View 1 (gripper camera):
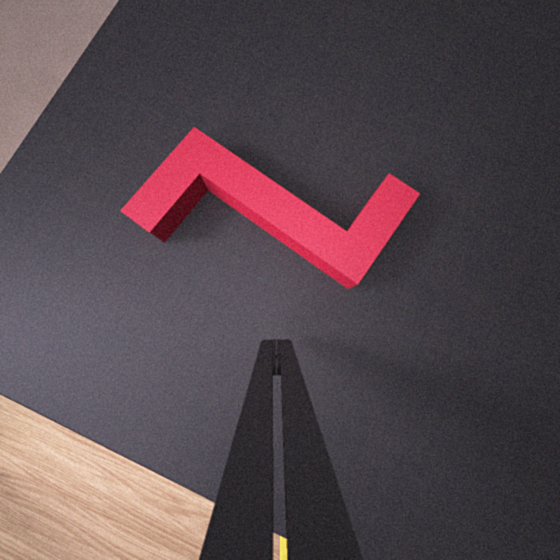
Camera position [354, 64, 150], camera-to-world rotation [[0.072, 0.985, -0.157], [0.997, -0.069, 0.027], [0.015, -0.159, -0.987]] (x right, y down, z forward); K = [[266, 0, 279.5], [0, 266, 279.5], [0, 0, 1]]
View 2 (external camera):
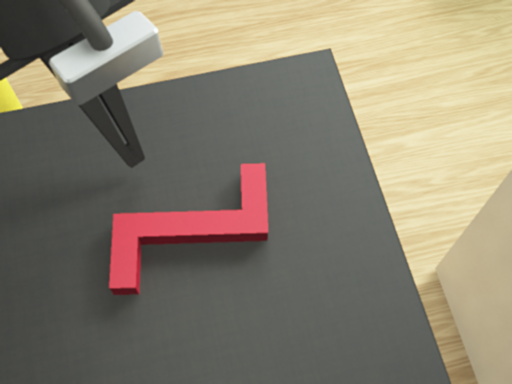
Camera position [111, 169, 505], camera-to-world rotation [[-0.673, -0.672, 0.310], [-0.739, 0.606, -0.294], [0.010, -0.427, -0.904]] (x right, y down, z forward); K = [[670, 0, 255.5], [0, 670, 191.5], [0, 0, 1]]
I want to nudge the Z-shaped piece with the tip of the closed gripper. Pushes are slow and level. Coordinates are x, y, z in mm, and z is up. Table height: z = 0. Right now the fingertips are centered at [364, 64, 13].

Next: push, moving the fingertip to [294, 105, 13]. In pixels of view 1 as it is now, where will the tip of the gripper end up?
[341, 206]

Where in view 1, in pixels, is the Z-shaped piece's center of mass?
[272, 209]

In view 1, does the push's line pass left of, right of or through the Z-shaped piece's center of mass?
Right of it

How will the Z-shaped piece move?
It slides, and turns counterclockwise by about 25° (seen from above).
